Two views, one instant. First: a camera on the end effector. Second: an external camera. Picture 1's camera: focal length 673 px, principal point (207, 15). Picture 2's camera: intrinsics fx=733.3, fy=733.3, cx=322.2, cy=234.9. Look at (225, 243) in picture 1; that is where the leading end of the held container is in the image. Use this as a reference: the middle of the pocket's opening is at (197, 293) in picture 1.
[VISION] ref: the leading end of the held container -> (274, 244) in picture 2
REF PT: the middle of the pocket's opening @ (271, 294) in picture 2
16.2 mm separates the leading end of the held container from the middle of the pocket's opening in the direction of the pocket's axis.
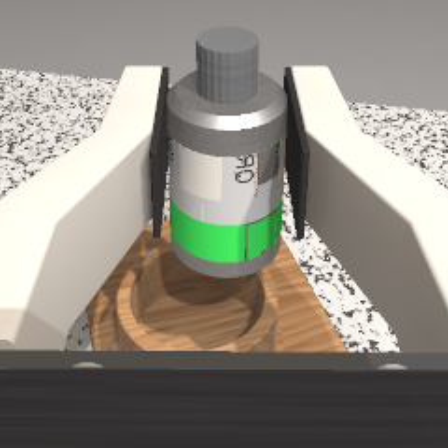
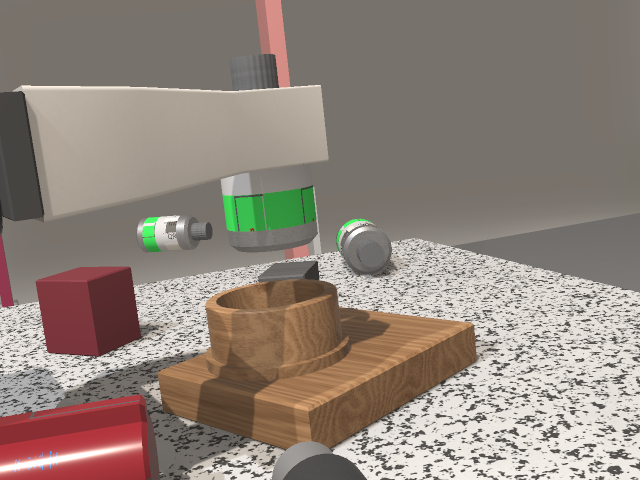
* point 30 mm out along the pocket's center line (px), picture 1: (196, 195)
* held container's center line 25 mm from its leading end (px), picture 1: (226, 156)
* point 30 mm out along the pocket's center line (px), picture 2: (259, 197)
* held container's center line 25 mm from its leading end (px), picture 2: (264, 160)
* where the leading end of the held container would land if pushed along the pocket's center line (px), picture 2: (280, 298)
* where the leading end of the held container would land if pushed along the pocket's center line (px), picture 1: (225, 294)

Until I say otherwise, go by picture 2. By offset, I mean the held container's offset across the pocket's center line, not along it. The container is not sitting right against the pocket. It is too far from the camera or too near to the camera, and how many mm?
Too near to the camera, by 6 mm.

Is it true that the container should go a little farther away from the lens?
Yes
